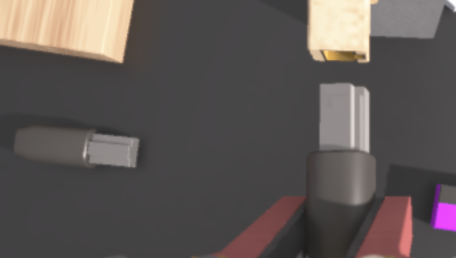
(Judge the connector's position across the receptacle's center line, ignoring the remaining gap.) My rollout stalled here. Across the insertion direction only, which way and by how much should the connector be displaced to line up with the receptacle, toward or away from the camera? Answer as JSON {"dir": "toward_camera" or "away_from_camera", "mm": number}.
{"dir": "away_from_camera", "mm": 15.0}
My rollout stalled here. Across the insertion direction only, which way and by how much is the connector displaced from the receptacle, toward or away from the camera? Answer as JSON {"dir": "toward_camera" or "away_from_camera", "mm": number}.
{"dir": "toward_camera", "mm": 15.0}
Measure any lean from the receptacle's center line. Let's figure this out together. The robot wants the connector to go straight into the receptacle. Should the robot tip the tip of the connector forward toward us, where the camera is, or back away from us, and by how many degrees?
Forward toward us, 7 degrees.
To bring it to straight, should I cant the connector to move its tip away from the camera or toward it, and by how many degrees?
Tip toward the camera, 7°
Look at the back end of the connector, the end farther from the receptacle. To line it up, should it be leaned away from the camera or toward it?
Away
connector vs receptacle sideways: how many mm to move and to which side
0.7 mm, left
